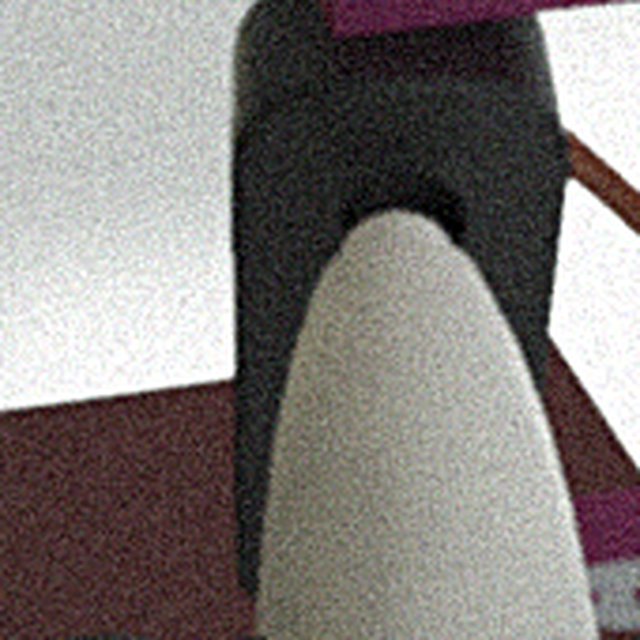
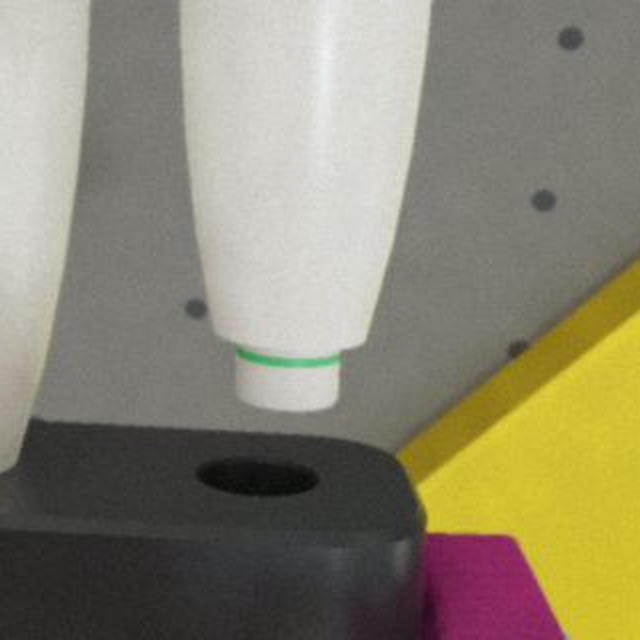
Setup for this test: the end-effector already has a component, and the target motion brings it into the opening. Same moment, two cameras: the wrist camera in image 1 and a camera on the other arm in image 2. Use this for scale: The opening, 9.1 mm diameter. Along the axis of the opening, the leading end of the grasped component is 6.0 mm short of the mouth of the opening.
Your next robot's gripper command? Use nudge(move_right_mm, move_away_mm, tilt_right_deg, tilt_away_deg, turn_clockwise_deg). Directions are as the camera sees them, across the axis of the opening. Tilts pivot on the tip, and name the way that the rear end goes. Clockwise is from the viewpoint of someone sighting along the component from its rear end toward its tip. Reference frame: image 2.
nudge(-2.0, -1.0, 0, 0, 0)
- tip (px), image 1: [395, 254]
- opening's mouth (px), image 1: [403, 224]
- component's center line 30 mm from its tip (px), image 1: [420, 566]
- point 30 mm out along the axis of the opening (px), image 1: [427, 517]
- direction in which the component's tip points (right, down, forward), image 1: [0.00, -0.65, 0.76]
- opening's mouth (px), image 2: [257, 475]
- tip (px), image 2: [286, 397]
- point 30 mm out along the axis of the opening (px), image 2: [275, 91]
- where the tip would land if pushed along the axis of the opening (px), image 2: [282, 473]
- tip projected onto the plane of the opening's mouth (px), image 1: [391, 203]
